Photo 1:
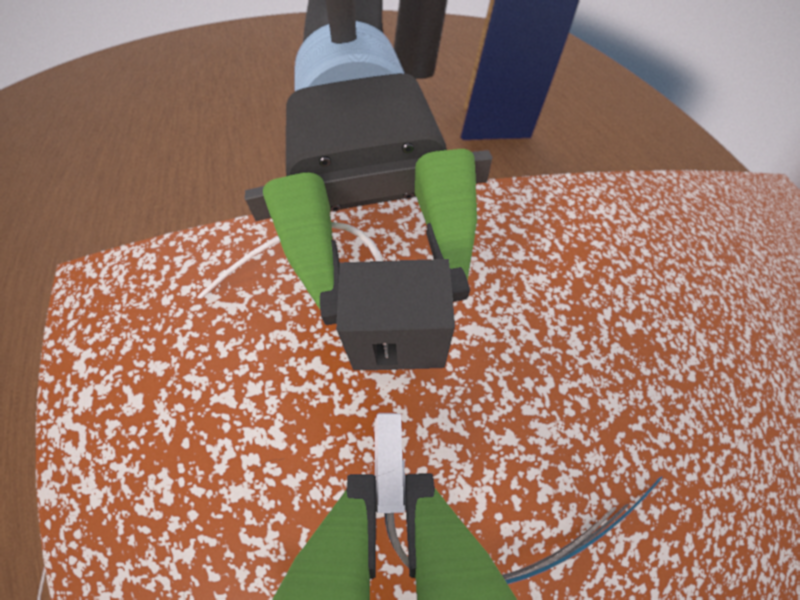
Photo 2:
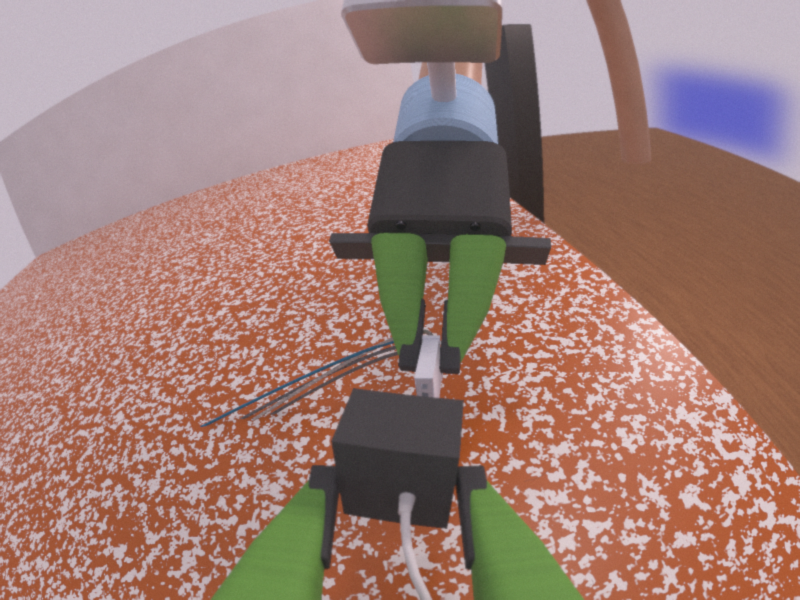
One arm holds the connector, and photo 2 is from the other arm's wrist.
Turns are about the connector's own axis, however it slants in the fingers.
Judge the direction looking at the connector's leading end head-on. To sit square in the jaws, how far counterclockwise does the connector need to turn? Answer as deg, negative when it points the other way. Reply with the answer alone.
-4
